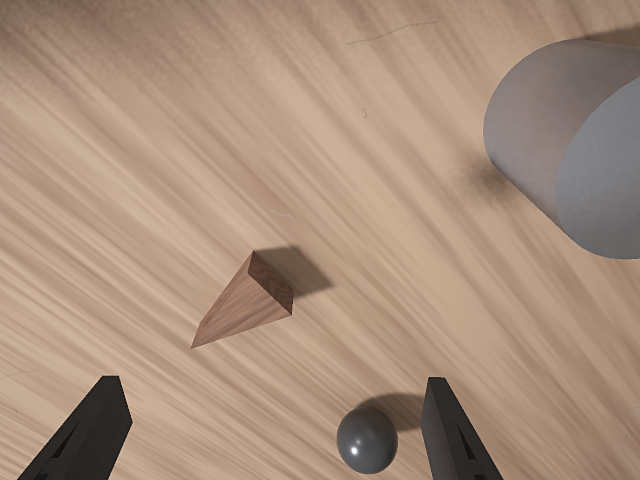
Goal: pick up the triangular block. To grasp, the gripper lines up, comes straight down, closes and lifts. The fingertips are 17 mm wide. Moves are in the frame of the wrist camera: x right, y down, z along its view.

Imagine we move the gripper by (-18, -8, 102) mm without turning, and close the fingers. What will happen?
It's held firmly, and lifts cleanly.
